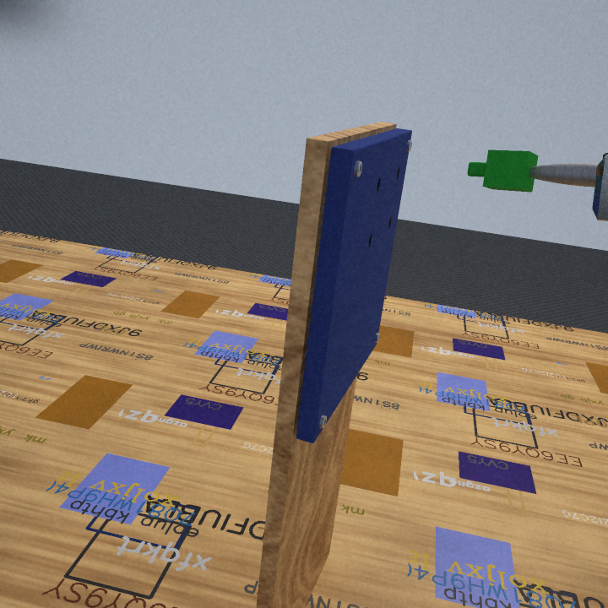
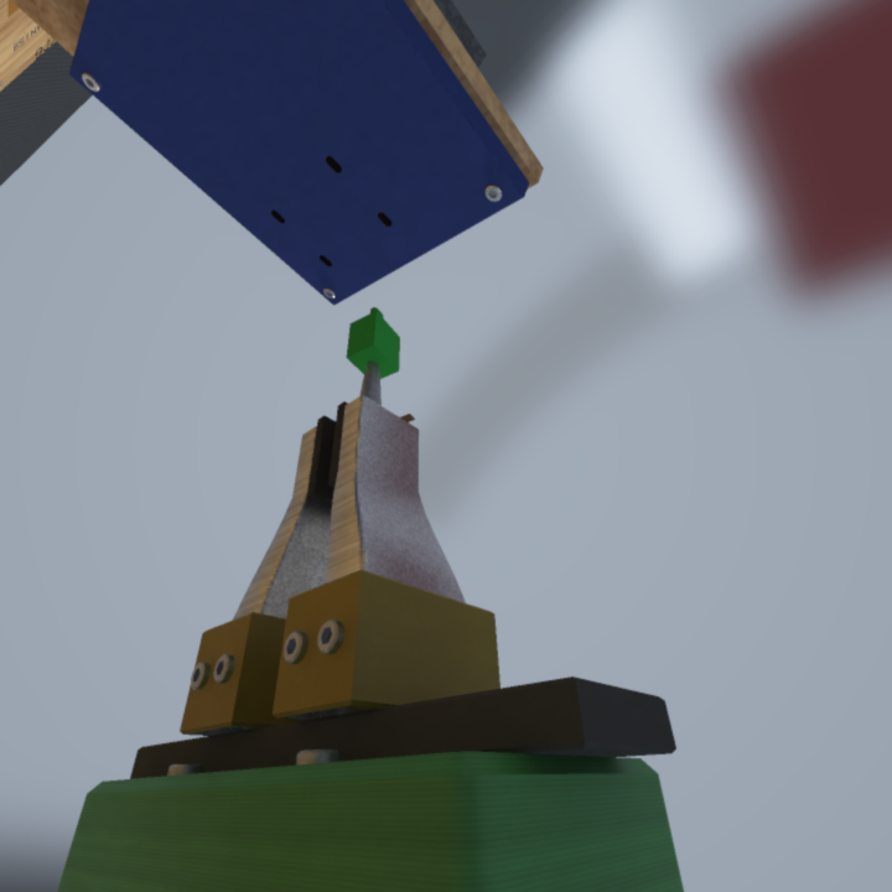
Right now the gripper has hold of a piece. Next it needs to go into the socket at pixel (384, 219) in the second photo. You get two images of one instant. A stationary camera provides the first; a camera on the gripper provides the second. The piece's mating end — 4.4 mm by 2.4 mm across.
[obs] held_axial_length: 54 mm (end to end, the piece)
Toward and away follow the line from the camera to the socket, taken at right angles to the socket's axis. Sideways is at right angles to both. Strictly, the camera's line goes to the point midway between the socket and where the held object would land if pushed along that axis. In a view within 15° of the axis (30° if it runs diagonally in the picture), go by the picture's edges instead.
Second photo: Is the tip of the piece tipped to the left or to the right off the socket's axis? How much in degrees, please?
left, 14 degrees
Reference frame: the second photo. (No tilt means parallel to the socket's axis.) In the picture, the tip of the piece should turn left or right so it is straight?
right
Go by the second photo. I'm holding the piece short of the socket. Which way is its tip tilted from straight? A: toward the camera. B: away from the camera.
B
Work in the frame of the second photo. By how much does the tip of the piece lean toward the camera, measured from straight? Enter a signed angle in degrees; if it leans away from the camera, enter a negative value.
-15°
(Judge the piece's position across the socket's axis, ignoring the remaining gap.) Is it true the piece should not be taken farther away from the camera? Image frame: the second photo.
Yes
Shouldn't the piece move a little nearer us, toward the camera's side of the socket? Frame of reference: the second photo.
Yes
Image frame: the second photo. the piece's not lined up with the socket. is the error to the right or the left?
to the right
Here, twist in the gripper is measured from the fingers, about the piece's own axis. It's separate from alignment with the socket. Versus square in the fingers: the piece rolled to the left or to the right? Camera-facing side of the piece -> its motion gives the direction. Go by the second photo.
right
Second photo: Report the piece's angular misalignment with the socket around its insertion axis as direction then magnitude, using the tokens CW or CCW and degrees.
CW 12
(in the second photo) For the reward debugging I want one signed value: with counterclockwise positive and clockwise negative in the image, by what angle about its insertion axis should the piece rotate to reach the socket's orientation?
12°
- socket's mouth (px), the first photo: [378, 185]
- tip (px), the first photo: [469, 169]
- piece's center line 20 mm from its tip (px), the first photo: [532, 172]
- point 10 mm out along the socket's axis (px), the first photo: [407, 190]
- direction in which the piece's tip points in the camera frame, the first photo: [-0.79, -0.18, 0.59]
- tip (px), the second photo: [376, 312]
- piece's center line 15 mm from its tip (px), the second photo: [374, 352]
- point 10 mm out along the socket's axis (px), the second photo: [372, 242]
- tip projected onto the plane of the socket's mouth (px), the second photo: [411, 243]
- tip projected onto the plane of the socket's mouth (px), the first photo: [382, 155]
